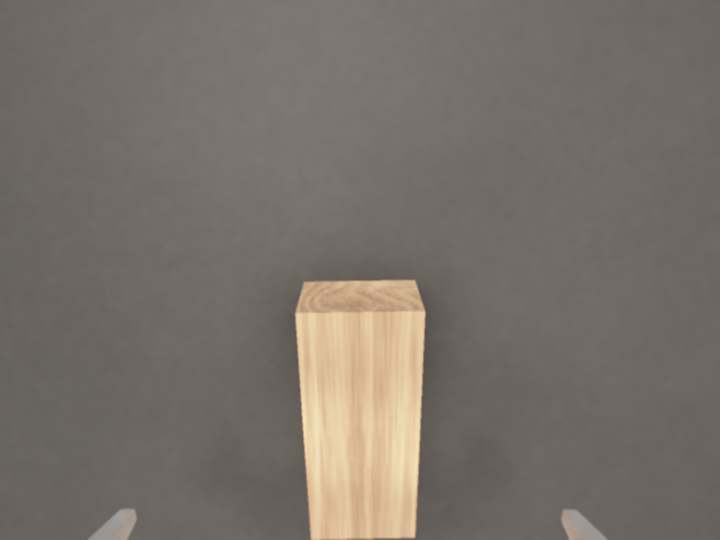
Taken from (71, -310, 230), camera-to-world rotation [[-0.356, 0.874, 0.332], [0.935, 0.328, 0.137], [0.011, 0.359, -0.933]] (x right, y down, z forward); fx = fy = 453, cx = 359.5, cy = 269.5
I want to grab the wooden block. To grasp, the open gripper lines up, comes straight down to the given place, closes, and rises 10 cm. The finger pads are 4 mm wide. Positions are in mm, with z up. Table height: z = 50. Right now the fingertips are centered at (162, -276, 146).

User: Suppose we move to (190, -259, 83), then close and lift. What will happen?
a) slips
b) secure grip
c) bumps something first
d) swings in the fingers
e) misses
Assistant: e

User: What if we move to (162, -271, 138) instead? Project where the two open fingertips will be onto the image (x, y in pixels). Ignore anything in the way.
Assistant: (171, 491) and (566, 492)

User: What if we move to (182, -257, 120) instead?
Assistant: (223, 499) and (549, 500)

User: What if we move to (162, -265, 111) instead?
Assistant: (219, 429) and (546, 430)
